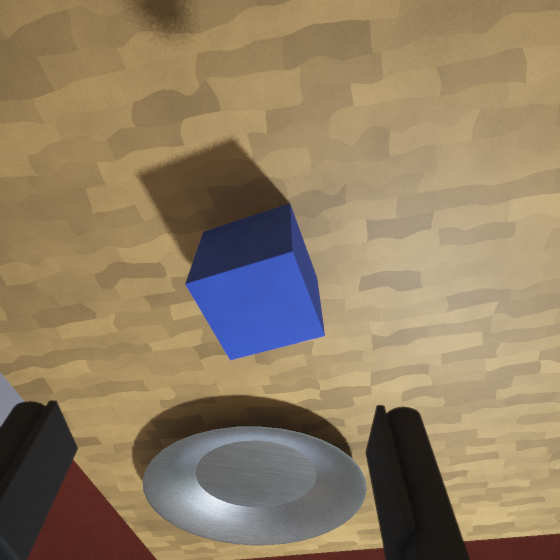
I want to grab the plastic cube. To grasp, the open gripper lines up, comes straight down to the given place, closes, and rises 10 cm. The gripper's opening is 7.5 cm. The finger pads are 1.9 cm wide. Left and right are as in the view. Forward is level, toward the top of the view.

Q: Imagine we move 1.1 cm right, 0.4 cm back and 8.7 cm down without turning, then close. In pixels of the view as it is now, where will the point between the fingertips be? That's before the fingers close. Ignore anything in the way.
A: (270, 258)

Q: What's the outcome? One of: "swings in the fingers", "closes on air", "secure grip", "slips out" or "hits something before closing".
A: secure grip

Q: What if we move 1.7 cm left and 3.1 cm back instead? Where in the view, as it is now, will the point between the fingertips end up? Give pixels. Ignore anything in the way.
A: (171, 492)

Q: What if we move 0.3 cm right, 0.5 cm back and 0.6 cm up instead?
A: (230, 459)

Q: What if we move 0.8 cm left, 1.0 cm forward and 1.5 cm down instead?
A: (194, 354)

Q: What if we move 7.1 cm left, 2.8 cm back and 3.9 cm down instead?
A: (46, 382)

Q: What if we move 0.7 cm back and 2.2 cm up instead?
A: (210, 535)

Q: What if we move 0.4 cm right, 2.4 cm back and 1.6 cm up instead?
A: (236, 543)
